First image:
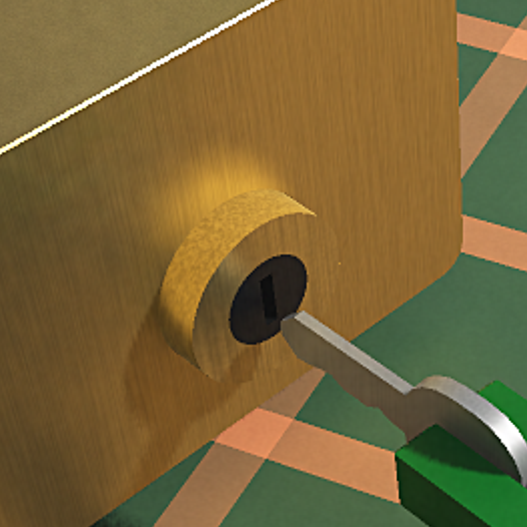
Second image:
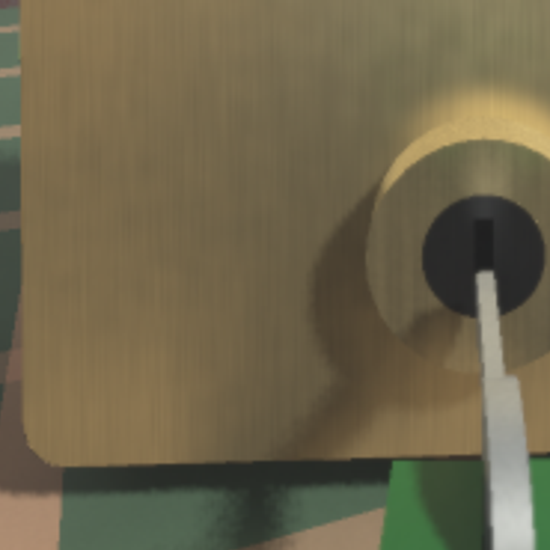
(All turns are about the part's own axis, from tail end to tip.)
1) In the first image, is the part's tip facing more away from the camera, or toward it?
away
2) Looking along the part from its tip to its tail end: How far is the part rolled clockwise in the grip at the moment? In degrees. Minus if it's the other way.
0
